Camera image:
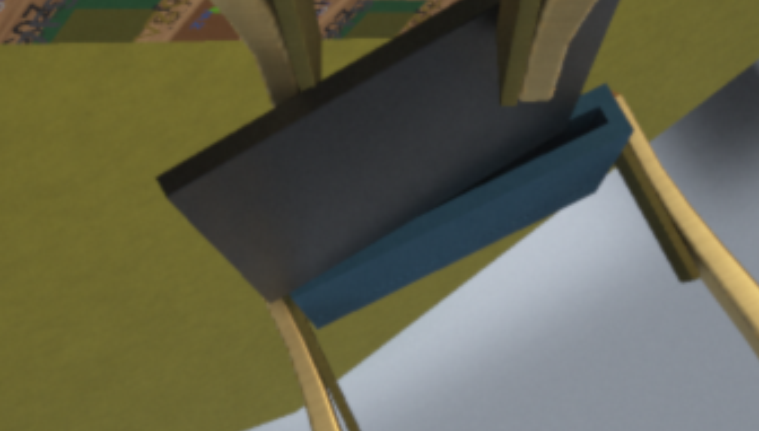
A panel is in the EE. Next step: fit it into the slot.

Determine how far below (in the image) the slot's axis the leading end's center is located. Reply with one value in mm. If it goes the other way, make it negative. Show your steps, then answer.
Leading end at [415, 209], slot at [450, 189]
Gap along the axis ≈ 2.7 mm
Pushed straight in, it lands at [415, 212]
Its miss has a component of 22.5 px down in the image
Scale that way ≈ 5.35 px/mm
Offset = 22.5 / 5.35 = 4.2 mm
Answer: 4.2
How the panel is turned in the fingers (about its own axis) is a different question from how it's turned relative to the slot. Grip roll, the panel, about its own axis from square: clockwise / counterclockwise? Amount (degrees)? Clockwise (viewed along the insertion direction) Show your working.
Across its leading end, its midline runs from [266, 297] to [561, 123]
Square in the fingers, that would run from [244, 213] to [590, 205]
So it's rolled about 30° counterclockwise
Answer: Counterclockwise, 30°
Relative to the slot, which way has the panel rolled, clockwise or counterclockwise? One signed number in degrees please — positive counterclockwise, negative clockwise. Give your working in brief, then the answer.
Across its leading end, its midline runs from [266, 297] to [561, 123]
Matched to the slot, that would run from [260, 285] to [568, 134]
So it's rolled about 5° counterclockwise
Answer: 5
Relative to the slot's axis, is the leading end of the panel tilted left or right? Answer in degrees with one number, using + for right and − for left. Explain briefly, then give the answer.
Leading end at [415, 209]
50 mm back along its center line: [411, 136]
If it were straight, that would be at [411, 136]
The difference has a component of 0.0 px right
At about 7.19 px/mm, that's 0.0 / 7.19 = 0.0 mm
Its tail end leans asin(0.0 / 50) = 0° that way
Answer: 0
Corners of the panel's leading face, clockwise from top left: [262, 291], [557, 116], [565, 129], [270, 304]
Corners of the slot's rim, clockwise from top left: [291, 256], [599, 105], [609, 122], [300, 274]
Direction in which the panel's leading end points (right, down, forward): [0.11, 0.28, 0.95]
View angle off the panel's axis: 12°
